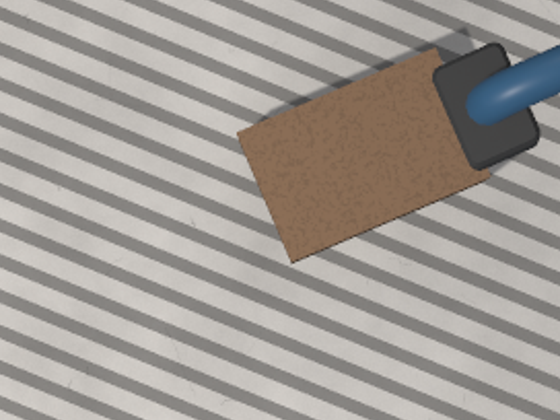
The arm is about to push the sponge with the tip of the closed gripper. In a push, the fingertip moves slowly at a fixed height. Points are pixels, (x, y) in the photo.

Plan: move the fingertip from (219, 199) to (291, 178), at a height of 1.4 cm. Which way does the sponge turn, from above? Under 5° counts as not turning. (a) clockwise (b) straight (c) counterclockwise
b
